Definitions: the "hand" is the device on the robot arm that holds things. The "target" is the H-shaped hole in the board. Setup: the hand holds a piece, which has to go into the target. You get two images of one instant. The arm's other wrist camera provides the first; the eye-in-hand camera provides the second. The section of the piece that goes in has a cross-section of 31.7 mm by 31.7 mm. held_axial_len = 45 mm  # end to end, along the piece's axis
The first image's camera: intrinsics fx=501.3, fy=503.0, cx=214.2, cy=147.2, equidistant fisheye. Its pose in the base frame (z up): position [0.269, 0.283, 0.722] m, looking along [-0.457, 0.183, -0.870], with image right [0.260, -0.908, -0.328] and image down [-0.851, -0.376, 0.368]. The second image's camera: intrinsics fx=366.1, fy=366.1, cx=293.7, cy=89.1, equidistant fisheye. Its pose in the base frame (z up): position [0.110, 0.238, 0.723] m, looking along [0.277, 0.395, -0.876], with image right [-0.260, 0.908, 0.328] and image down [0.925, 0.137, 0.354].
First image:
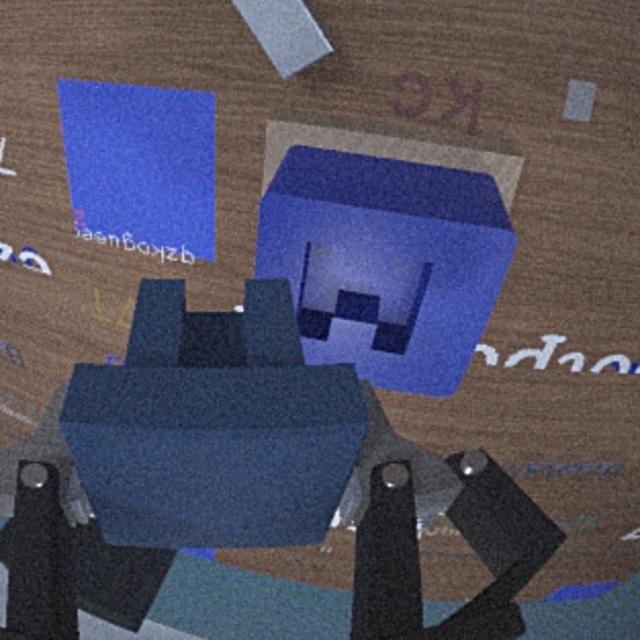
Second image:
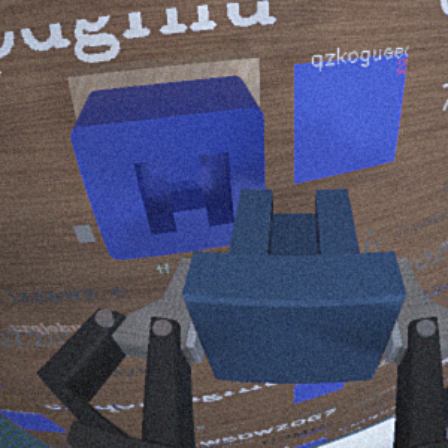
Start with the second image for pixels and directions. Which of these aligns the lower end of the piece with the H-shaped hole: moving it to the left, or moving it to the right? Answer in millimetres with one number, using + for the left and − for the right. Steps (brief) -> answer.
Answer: Leading end at (294, 227), H-shaped hole at (187, 196)
Gap along the axis ≈ 23.5 mm
Pushed straight in, it lands at (273, 186)
Its miss has a component of 85.4 px to the right
Scale that way ≈ 2.76 px/mm
Offset = 85.4 / 2.76 = 30.9 mm
Answer: 30.9
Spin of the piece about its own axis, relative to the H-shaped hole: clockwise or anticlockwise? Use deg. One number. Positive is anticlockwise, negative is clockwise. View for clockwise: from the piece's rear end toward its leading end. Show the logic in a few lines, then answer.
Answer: Across its leading end, its midline runs from (244, 227) to (343, 227)
Matched to the H-shaped hole, that would run from (244, 226) to (343, 227)
So it's rolled about 1° anticlockwise
Answer: 1
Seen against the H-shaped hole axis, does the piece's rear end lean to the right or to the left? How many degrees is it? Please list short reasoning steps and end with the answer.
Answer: Leading end at (294, 227)
30 mm back along its center line: (294, 304)
If it were straight, that would be at (331, 298)
The difference has a component of 37.1 px to the left
At about 3.81 px/mm, that's 37.1 / 3.81 = 9.7 mm
Its rear end leans asin(9.7 / 30) = 19° that way, so its leading end points to the right
Answer: 19° left
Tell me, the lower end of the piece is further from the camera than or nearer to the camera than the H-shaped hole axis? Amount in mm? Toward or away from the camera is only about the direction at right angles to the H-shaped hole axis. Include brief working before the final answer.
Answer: The second image: leading end at (294, 227), H-shaped hole at (187, 196)
The first image: leading end at (214, 332), H-shaped hole at (359, 302)
Let g be the gap along the axis, d the offset away from the second image's camera, and s the offset to the right in the second image
s ≈ 30.9 mm
In the second image it looks 15.1 mm out along the axis: 0.61 g + 0.78 d - 0.15 s = 15.1
In the first image it looks 11.9 mm out along the axis: 0.63 g - 0.77 d + 0.08 s = 11.9
Solving: g = 23.5 mm, d = 7.0 mm
Answer: 7.0 mm further
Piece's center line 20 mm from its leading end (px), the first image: (214, 398)
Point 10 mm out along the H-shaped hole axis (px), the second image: (189, 214)
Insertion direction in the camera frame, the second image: [-0.33, -0.35, 0.88]
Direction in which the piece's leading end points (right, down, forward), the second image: [0.00, -0.38, 0.92]
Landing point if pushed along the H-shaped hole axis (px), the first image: (243, 275)
